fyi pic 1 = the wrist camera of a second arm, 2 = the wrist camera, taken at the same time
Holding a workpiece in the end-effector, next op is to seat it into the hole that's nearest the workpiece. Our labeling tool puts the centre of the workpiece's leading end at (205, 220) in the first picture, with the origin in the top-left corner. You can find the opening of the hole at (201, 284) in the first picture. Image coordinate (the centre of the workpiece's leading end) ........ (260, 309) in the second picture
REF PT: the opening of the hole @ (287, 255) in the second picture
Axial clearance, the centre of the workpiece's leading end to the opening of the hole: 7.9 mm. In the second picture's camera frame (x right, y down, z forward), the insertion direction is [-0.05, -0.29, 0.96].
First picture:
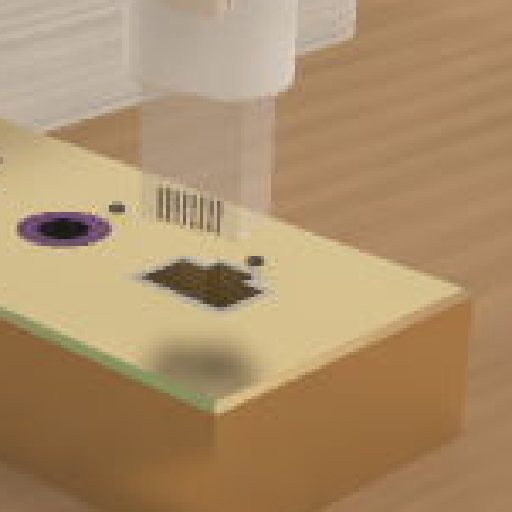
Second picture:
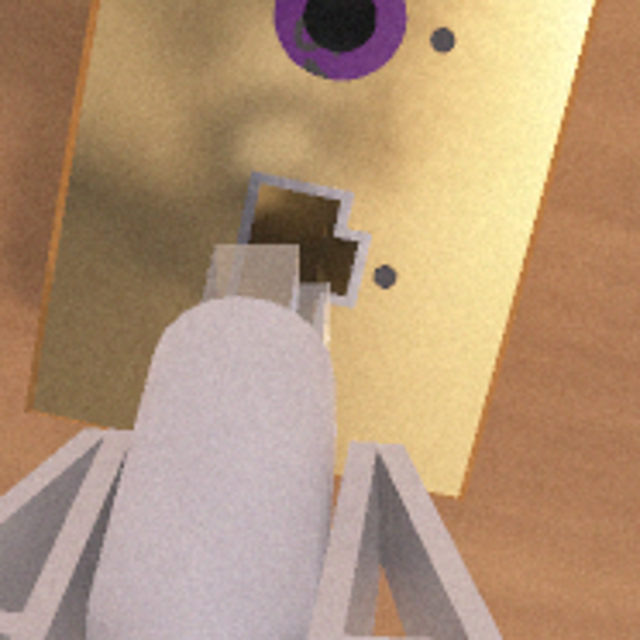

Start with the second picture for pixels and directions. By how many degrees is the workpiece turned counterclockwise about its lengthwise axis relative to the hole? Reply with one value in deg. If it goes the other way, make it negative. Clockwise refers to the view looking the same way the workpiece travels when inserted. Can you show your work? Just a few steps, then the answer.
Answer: Across its tip, its midline runs from (205, 309) to (315, 309)
Matched to the hole, that would run from (206, 298) to (313, 321)
So it's rolled about 13° counterclockwise
Answer: 13
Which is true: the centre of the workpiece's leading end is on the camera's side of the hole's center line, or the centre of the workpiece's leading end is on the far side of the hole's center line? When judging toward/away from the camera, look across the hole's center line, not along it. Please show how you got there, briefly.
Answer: The second picture: tip at (260, 309), hole at (287, 255)
The first picture: tip at (205, 220), hole at (201, 284)
Let g be the gap along the axis, d the offset away from the second picture's camera, and s the offset to the right in the second picture
s ≈ -1.5 mm
In the second picture it looks 4.6 mm out along the axis: 0.41 g + 0.91 d + 0.01 s = 4.6
In the first picture it looks 6.5 mm out along the axis: 0.92 g - 0.25 d + 0.3 s = 6.5
Solving: g = 8.0 mm, d = 1.5 mm
Answer: Far side
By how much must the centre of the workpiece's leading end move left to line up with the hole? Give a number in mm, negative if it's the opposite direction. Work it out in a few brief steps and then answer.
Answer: Tip at (260, 309), hole at (287, 255)
Gap along the axis ≈ 7.9 mm
Pushed straight in, it lands at (266, 268)
Its miss has a component of 17.9 px left
Scale that way ≈ 11.92 px/mm
Offset = 17.9 / 11.92 = 1.5 mm
Answer: -1.5
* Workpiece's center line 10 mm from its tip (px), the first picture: (207, 126)
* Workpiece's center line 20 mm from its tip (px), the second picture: (239, 435)
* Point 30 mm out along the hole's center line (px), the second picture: (261, 434)
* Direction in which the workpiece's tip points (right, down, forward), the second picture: [-0.05, -0.30, 0.95]
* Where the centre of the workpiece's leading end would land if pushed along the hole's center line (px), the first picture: (203, 292)
